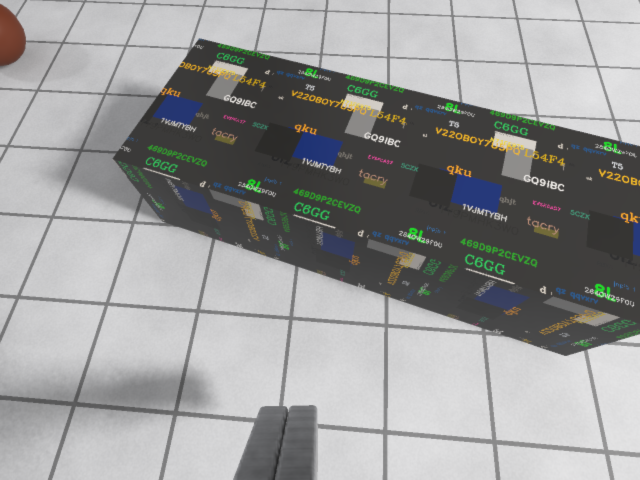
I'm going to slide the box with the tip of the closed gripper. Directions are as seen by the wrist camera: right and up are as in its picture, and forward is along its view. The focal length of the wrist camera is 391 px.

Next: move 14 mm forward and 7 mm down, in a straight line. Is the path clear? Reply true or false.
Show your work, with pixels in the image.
Path of the gripper's tip: (289, 425) to (293, 425)
Height above the table: 32 mm to 17 mm
Nothing is in the way.
Answer: true

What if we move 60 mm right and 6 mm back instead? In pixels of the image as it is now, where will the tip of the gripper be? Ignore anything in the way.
(524, 437)

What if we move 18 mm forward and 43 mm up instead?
(293, 262)
